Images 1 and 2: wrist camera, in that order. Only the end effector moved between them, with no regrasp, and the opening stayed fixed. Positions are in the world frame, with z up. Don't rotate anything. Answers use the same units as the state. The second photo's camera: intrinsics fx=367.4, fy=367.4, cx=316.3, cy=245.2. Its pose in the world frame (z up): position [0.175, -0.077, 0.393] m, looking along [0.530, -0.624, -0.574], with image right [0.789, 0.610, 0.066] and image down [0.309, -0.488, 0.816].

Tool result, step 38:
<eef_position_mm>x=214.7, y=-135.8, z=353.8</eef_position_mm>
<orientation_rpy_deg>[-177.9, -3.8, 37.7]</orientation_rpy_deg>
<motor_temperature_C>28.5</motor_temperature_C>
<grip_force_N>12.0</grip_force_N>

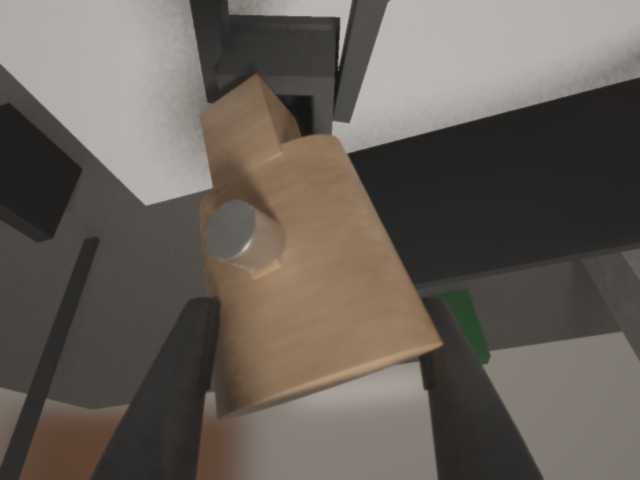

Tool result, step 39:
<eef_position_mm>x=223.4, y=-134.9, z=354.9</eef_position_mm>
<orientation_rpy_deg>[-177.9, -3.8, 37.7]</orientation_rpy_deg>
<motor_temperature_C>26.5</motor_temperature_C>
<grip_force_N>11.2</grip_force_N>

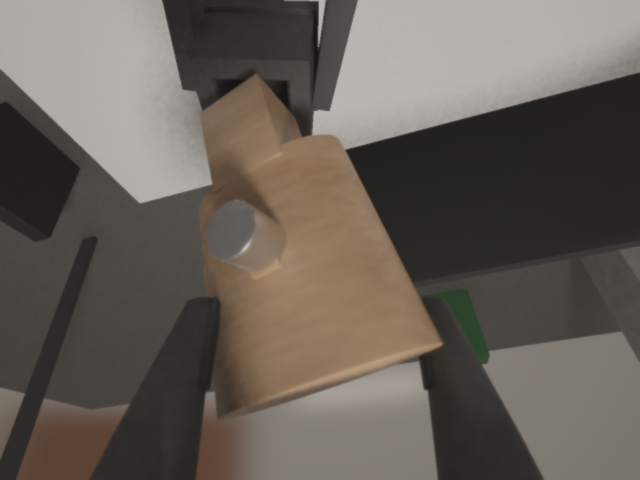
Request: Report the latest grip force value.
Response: 11.2 N
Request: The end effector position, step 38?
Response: x=214.7, y=-135.8, z=353.8
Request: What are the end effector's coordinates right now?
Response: x=223.4, y=-134.9, z=354.9
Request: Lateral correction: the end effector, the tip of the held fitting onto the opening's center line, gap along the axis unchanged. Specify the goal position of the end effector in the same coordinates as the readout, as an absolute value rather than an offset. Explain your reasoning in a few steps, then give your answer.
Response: Now at x=223.4, y=-134.9, z=354.9
Move by x=3.6, y=-4.1, z=-0.2
x: 223.4 + 3.6 = 227.0
y: -134.9 - 4.1 = -139.0
z: 354.9 - 0.2 = 354.7
Answer: x=227.0, y=-139.0, z=354.7
